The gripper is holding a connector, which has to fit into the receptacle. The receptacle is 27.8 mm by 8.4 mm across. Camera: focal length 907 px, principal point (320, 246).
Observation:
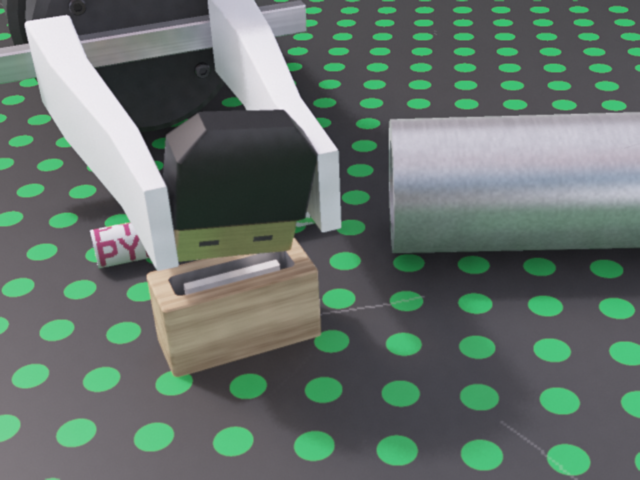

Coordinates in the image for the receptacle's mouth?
(231, 271)
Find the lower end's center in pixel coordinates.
(229, 245)
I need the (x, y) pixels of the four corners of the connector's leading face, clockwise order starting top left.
(163, 240), (282, 229), (292, 251), (172, 263)
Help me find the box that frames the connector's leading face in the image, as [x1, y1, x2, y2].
[163, 229, 292, 263]
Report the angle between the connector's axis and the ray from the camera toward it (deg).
51.4
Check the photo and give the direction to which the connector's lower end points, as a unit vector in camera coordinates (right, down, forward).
[-0.17, 0.77, 0.61]
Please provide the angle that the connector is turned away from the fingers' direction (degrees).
99.2
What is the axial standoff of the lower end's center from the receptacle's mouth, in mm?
7.0
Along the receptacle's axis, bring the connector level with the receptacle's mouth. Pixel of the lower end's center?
(232, 271)
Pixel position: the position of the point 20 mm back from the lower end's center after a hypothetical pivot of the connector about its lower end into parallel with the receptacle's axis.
(219, 164)
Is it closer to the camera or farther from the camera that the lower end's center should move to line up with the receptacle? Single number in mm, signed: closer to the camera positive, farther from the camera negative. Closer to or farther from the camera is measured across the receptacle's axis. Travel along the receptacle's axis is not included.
-0.2
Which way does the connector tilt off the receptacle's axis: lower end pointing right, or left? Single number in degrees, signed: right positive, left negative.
-11.3
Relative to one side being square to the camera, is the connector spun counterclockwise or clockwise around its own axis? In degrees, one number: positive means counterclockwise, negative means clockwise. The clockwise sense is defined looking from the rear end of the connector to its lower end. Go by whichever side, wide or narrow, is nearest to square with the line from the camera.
20.7
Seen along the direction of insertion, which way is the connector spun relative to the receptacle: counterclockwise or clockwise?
It's spun clockwise.
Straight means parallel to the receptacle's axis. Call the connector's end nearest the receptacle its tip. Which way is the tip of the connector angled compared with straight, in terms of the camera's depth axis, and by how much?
Away from the camera, 7.1°
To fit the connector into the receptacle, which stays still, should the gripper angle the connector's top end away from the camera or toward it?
Angle the top end 7.1 degrees away from the camera.
